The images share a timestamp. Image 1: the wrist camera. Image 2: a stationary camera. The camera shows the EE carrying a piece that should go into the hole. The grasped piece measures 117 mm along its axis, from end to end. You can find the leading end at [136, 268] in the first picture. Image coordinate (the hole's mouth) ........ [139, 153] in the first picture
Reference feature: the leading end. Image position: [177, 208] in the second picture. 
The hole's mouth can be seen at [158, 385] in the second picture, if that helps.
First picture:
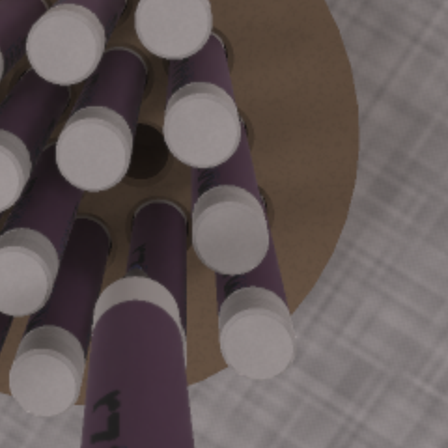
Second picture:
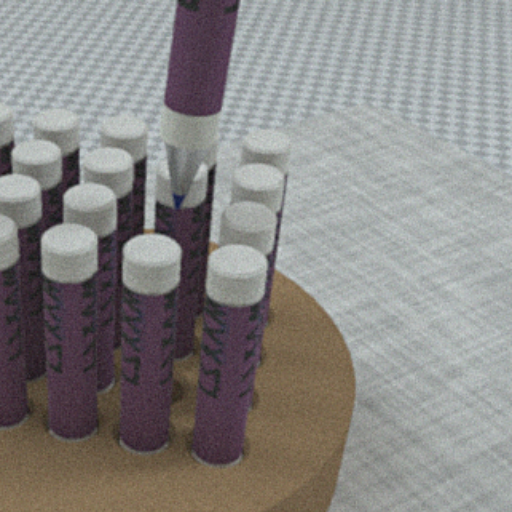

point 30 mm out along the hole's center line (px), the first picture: [133, 186]
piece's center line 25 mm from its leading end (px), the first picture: [136, 317]
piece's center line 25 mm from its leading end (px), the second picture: [187, 138]
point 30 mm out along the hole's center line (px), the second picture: [161, 323]
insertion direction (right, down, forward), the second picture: [0.02, 0.76, 0.65]
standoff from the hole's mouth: 79.9 mm
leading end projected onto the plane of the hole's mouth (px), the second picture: [166, 390]
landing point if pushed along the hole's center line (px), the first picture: [150, 157]
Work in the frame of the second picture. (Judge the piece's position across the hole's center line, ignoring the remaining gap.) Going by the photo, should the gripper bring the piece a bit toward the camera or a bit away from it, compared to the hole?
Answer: A bit away from the camera, 2.5 mm.
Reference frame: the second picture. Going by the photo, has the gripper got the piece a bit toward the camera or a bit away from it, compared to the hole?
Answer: A bit toward the camera, 2.5 mm.
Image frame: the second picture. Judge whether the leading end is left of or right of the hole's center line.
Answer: right
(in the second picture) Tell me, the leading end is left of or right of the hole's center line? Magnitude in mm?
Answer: 3.0 mm right
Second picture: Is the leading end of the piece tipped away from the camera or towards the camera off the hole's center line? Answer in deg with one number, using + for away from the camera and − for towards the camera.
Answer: -1.4
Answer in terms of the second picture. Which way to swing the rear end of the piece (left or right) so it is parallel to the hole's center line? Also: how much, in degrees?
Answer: 4.5° left
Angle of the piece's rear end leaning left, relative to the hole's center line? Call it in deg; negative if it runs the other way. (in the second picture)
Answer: -4.5
